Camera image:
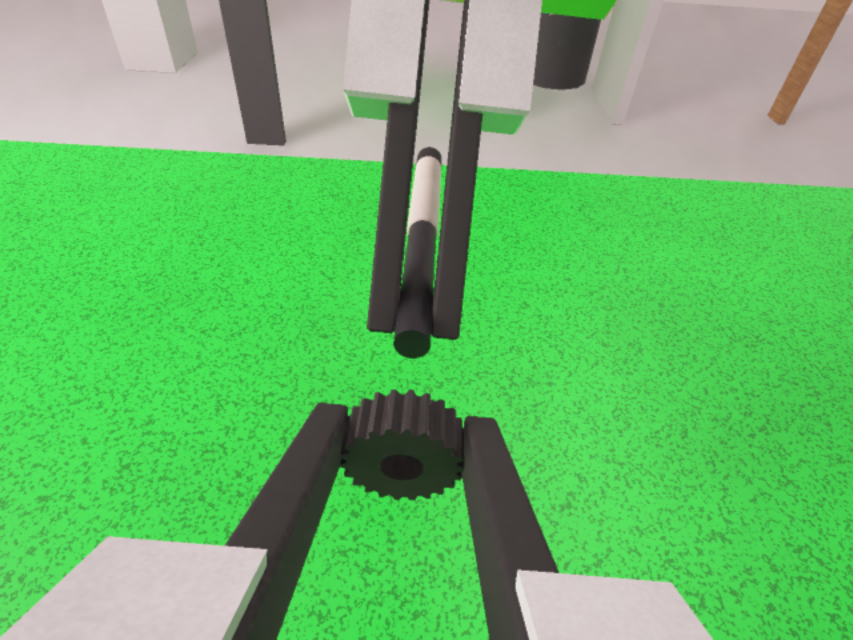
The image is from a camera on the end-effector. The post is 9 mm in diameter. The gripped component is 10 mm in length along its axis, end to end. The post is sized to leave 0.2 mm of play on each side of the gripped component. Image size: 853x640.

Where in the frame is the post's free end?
(412, 344)
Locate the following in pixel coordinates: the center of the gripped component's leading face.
(405, 428)
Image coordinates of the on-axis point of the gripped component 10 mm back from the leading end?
(401, 467)
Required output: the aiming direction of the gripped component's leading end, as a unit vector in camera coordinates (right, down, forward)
[0.05, -0.65, 0.76]
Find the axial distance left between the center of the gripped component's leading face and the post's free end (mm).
17.9 mm
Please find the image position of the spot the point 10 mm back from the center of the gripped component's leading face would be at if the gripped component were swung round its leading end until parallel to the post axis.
(402, 466)
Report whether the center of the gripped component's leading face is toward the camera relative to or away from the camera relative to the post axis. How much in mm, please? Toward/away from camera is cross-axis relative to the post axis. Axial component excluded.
Away, 9.1 mm
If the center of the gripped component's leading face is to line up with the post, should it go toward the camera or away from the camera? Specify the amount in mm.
Toward, 9.1 mm
